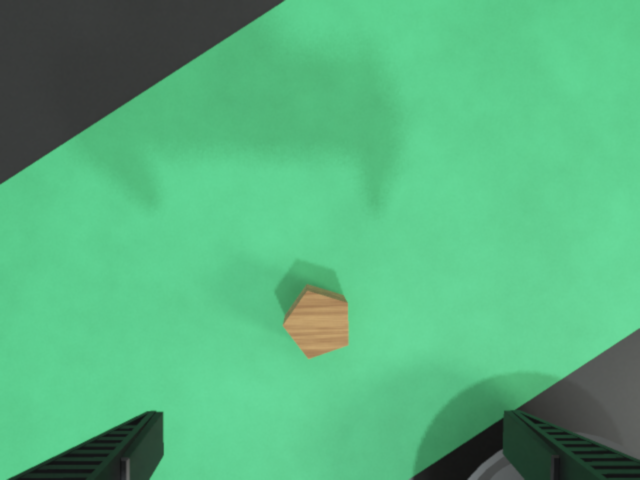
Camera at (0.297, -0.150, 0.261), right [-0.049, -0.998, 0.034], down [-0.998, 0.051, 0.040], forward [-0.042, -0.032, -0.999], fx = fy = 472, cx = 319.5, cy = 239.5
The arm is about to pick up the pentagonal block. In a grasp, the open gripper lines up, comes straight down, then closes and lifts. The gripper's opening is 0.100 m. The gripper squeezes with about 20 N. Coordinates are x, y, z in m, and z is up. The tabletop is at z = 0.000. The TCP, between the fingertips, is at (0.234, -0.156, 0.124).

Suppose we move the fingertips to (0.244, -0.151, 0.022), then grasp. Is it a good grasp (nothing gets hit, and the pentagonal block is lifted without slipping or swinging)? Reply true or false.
true

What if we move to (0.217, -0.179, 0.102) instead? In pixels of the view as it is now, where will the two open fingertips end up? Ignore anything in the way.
(254, 448) and (542, 447)

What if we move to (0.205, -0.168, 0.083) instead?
(231, 457) and (489, 455)

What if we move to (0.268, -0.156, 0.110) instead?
(170, 307) and (480, 308)

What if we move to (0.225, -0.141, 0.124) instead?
(114, 466) and (454, 464)

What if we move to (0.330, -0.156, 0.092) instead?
(174, 124) and (455, 129)
